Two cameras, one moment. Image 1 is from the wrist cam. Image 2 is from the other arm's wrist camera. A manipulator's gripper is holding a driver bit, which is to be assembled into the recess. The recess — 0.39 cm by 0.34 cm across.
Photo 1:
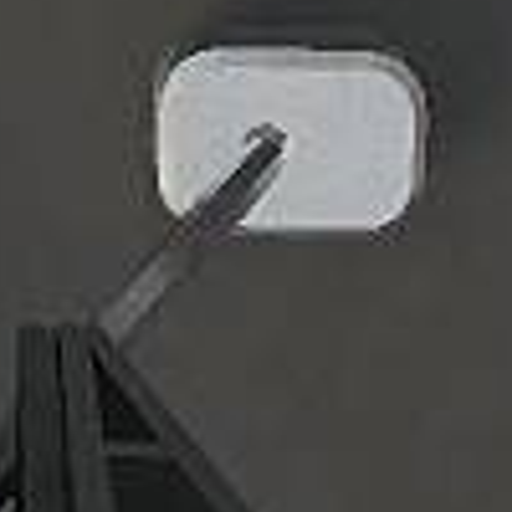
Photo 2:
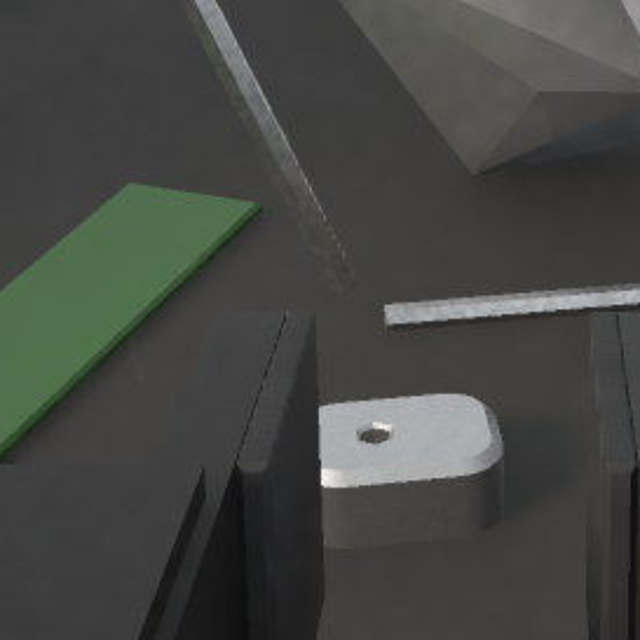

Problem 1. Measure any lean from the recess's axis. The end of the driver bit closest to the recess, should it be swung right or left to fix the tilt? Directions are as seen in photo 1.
It should be swung left.

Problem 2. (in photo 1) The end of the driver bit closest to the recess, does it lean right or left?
It leans right.

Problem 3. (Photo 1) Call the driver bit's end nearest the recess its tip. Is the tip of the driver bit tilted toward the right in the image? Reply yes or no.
yes

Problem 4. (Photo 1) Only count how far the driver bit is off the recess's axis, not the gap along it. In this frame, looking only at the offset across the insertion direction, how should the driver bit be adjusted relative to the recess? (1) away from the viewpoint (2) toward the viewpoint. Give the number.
1

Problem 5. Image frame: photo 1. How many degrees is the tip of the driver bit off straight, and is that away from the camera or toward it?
8°, away from the camera

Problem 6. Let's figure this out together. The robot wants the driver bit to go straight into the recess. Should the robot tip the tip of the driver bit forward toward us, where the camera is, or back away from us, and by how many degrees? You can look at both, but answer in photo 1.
Forward toward us, 8 degrees.
